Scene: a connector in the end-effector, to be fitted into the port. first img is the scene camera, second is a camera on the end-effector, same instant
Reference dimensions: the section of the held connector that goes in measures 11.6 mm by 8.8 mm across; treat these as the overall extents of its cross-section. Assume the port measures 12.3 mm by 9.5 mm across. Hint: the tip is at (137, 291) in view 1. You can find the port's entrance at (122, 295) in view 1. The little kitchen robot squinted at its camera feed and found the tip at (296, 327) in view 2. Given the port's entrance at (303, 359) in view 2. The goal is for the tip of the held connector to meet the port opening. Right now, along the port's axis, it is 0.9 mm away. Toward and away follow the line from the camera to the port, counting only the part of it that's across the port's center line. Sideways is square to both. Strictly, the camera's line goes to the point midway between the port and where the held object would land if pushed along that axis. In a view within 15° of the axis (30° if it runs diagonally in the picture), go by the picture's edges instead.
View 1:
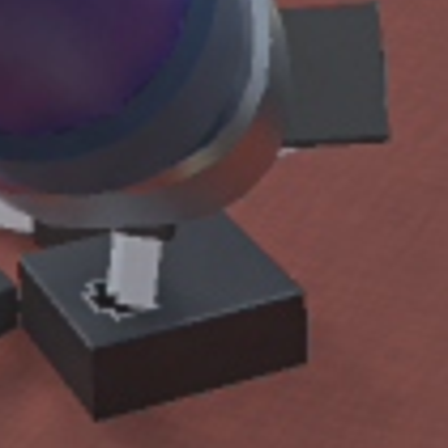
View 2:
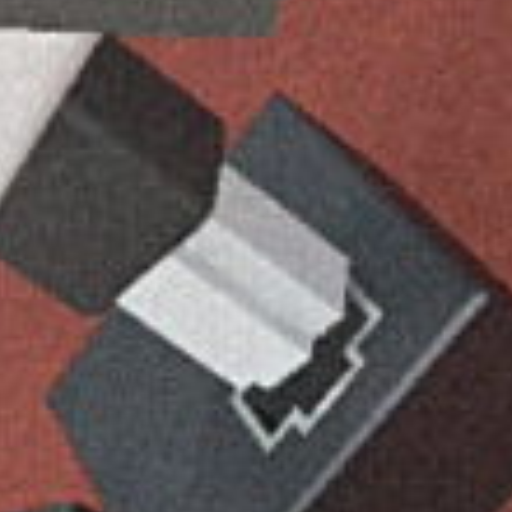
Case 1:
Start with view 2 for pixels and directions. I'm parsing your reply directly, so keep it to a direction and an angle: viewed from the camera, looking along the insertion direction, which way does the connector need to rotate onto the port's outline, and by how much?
counterclockwise 28.0°

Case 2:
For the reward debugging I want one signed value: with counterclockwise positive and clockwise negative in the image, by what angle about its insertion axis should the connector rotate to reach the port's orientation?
28.0°

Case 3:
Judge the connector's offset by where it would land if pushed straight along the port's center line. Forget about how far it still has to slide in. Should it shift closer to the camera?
Yes

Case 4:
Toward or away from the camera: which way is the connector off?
Away from the camera

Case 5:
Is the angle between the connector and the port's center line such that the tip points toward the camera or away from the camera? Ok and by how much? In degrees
toward, 8.6°

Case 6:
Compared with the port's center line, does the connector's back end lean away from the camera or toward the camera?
away
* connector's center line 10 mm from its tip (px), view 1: (142, 243)
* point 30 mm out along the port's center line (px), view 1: (115, 153)
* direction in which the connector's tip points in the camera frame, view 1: [-0.09, 0.96, 0.27]
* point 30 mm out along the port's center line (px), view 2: (20, 177)
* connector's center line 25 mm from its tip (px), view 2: (59, 153)
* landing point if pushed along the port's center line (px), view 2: (303, 331)
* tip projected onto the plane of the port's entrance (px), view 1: (137, 296)
